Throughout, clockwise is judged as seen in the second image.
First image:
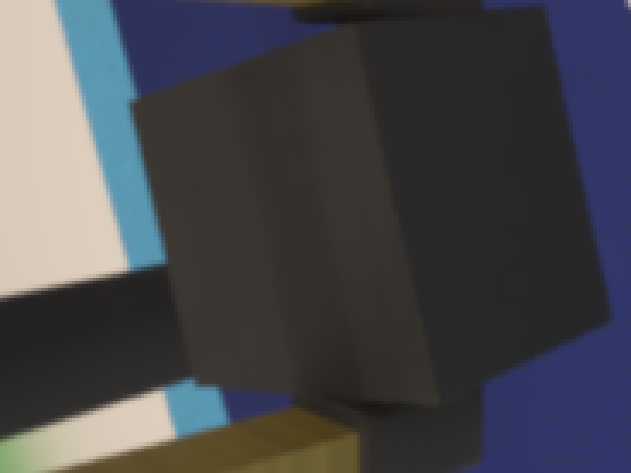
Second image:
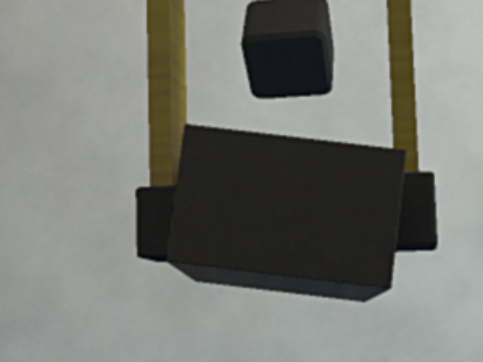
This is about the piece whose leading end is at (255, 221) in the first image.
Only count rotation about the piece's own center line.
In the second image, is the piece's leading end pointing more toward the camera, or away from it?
toward
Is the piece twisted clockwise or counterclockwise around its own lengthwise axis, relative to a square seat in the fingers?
clockwise
